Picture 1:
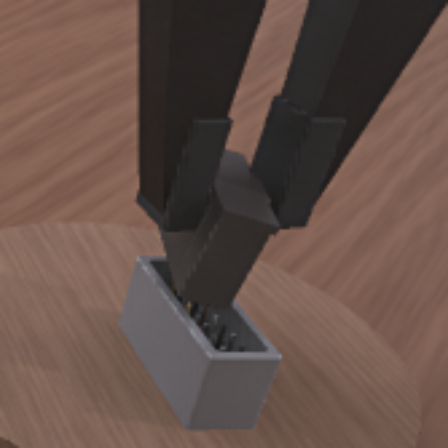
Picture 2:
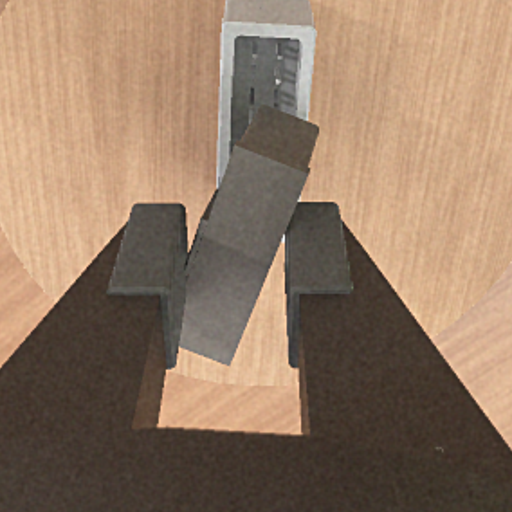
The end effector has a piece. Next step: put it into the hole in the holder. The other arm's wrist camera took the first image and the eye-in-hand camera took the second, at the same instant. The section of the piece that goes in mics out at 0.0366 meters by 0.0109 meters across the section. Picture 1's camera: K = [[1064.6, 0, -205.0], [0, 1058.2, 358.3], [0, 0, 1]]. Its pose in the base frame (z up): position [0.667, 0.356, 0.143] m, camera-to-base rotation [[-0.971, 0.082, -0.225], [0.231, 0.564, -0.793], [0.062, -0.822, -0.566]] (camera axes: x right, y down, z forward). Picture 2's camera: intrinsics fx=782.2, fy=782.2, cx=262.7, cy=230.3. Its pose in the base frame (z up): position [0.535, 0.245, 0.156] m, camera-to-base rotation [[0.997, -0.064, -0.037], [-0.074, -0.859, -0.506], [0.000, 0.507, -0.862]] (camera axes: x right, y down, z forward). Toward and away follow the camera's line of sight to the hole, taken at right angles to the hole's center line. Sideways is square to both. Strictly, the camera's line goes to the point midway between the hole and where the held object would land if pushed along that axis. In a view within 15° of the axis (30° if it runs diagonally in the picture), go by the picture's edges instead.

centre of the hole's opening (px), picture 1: (204, 302)
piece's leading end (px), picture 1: (189, 264)
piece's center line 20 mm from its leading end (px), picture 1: (232, 184)
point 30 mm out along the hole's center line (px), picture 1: (247, 173)
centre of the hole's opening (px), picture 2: (261, 141)
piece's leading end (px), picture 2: (256, 204)
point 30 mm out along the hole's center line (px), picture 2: (261, 229)
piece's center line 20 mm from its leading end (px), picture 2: (233, 261)
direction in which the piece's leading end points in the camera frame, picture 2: [0.17, -0.47, 0.87]
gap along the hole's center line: 3.1 mm
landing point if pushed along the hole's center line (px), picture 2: (256, 196)
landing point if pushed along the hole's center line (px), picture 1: (185, 276)

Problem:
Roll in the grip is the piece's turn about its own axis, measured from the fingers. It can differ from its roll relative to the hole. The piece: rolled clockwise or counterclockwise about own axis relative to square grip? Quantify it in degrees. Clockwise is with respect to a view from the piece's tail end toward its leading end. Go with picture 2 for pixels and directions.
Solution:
clockwise, 19 degrees

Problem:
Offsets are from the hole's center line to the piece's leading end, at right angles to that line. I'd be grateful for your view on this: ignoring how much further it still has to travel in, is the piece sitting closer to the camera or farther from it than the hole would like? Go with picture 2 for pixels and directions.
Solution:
farther

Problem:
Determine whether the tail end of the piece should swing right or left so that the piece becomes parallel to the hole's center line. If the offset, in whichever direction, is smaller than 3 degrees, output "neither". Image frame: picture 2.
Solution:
right

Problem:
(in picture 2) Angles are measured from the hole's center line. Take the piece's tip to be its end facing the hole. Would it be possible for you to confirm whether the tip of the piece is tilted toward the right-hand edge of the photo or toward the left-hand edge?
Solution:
It is tilted toward the right-hand edge.

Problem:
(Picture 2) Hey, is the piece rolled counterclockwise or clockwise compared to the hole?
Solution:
clockwise

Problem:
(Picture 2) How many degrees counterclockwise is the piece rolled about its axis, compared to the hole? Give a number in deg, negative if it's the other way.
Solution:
-15

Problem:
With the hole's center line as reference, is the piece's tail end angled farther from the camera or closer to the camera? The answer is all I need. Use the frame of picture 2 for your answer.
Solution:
closer

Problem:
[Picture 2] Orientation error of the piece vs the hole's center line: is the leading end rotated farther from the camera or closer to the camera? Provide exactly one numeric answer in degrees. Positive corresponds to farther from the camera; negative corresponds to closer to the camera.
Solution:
2

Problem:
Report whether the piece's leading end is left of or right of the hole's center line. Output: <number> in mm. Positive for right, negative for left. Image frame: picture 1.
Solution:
-5.3
